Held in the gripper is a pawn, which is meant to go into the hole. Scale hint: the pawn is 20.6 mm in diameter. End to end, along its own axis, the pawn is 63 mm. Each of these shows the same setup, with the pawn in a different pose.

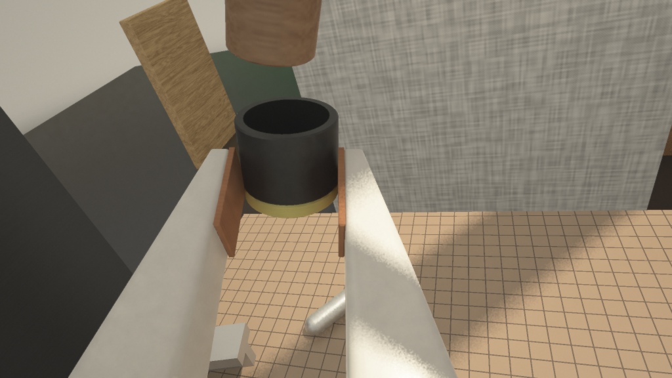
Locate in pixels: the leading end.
x=271, y=49

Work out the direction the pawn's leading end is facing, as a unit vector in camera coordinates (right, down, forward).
[-0.15, 0.77, 0.62]

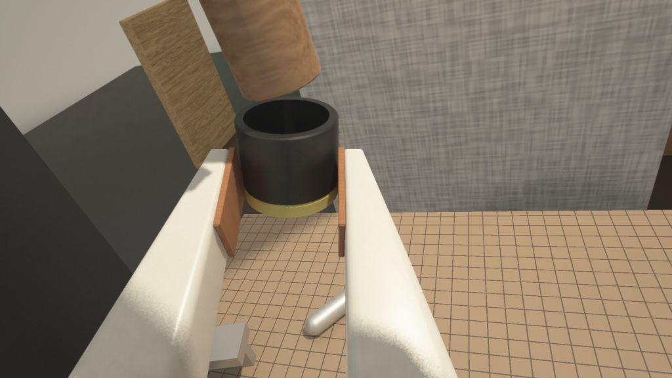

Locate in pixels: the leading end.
x=282, y=82

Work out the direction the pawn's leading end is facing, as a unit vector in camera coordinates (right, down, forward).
[0.28, 0.78, 0.56]

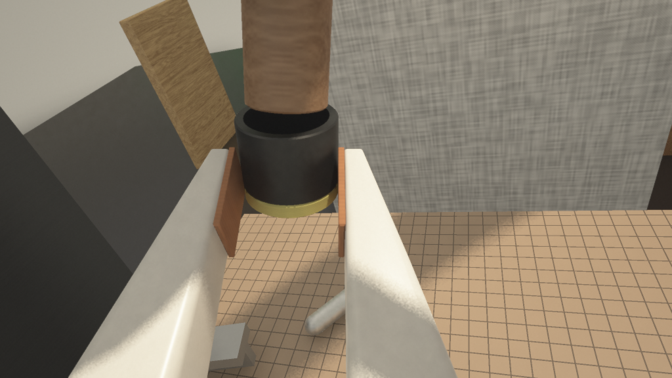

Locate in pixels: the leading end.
x=286, y=105

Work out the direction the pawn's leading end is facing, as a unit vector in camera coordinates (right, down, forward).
[-0.06, 0.92, 0.40]

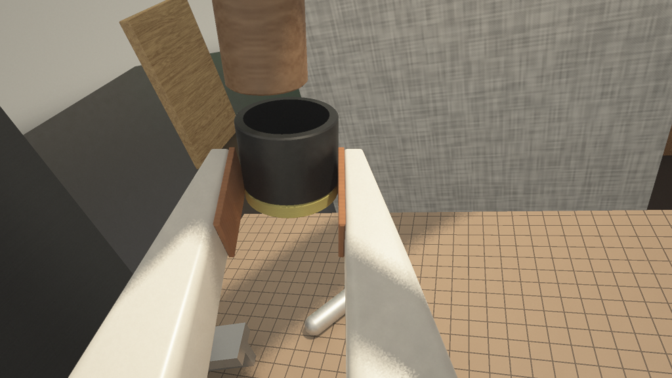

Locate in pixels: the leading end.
x=267, y=81

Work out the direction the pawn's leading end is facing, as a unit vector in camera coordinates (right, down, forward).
[0.00, 0.83, 0.56]

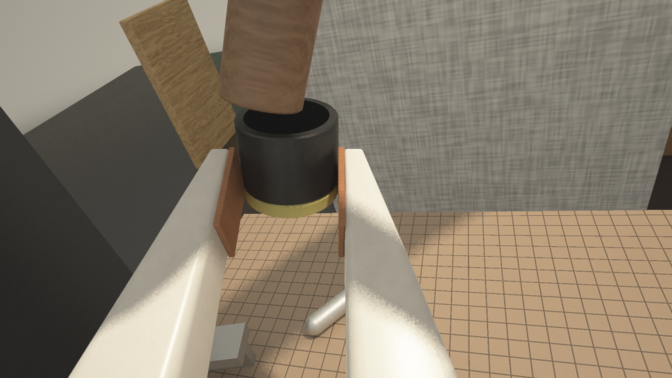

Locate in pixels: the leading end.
x=260, y=102

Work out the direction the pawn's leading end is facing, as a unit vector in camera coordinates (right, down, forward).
[-0.22, 0.90, 0.37]

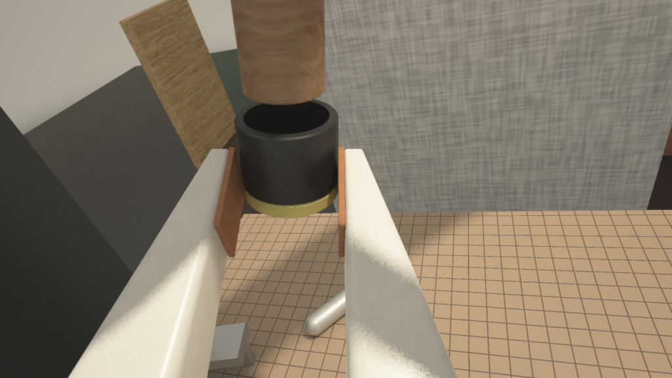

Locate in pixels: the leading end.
x=284, y=90

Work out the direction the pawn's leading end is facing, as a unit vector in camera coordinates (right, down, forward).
[0.00, 0.83, 0.56]

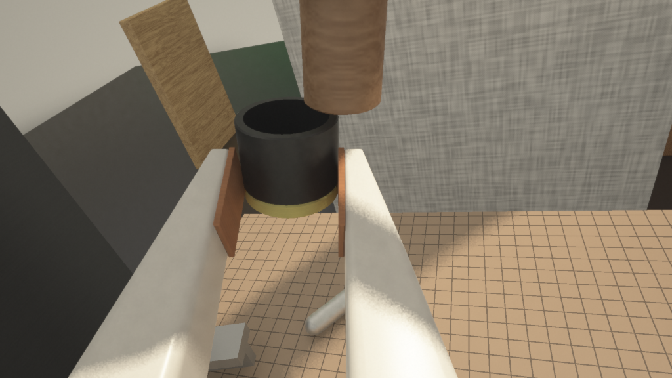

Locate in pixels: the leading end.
x=342, y=100

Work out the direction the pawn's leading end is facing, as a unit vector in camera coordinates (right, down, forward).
[0.00, 0.83, 0.56]

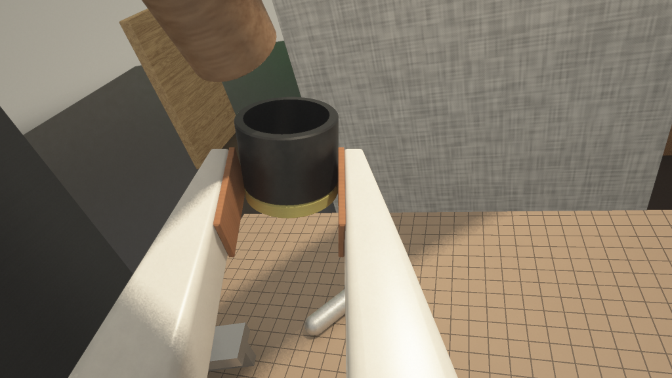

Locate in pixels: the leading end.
x=235, y=50

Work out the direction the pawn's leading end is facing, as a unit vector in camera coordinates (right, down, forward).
[0.26, 0.50, 0.83]
